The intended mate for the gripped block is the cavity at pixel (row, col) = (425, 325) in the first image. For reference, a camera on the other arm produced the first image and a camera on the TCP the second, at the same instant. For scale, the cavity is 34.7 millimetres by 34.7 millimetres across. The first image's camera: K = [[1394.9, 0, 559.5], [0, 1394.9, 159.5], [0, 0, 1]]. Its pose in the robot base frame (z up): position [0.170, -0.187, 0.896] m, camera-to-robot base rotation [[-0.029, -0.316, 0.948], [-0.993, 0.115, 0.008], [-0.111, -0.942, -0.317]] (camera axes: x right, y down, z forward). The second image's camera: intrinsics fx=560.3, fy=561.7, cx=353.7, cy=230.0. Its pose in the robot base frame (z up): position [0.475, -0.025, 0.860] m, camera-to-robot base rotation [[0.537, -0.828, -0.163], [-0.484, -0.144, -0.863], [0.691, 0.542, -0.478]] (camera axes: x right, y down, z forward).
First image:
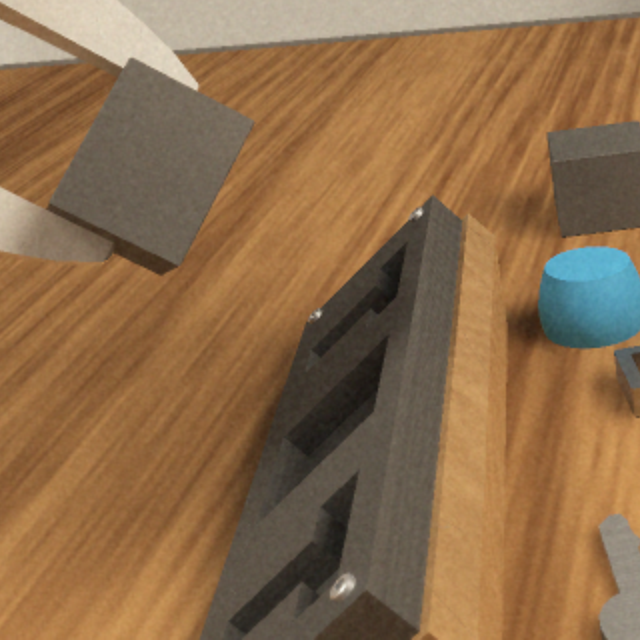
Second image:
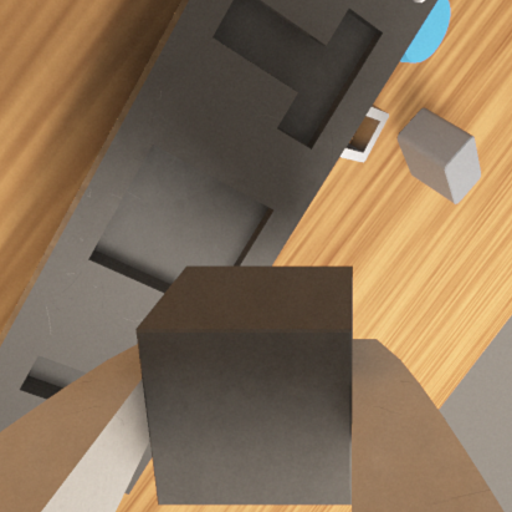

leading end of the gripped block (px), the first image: (207, 201)
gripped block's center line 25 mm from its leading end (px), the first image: (89, 142)
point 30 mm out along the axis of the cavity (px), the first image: (212, 334)
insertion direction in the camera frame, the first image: [0.72, 0.65, 0.24]
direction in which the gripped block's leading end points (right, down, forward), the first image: [0.84, 0.46, 0.27]
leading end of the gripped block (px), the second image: (273, 340)
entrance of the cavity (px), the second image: (183, 234)
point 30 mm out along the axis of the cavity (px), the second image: (176, 281)
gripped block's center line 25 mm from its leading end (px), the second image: (250, 419)
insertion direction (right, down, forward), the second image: [-0.23, -0.33, 0.92]
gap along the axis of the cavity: 48.5 mm
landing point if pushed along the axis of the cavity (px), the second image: (256, 250)
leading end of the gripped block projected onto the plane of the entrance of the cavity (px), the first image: (389, 353)
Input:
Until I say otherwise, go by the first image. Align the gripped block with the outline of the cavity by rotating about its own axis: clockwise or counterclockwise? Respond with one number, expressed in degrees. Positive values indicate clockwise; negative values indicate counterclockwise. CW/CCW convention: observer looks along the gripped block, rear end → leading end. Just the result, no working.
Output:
33
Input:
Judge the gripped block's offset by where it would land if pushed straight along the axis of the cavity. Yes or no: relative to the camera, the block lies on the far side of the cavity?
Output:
No
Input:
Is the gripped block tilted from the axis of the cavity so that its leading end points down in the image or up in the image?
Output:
up
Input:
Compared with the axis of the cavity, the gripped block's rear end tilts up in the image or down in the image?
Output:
down
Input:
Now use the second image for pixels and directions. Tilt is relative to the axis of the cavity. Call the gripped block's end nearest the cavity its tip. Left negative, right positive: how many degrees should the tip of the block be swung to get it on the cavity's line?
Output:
-13°
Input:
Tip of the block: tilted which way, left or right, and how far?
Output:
13° to the right
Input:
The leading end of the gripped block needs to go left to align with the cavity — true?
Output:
yes
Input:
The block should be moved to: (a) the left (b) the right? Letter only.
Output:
a
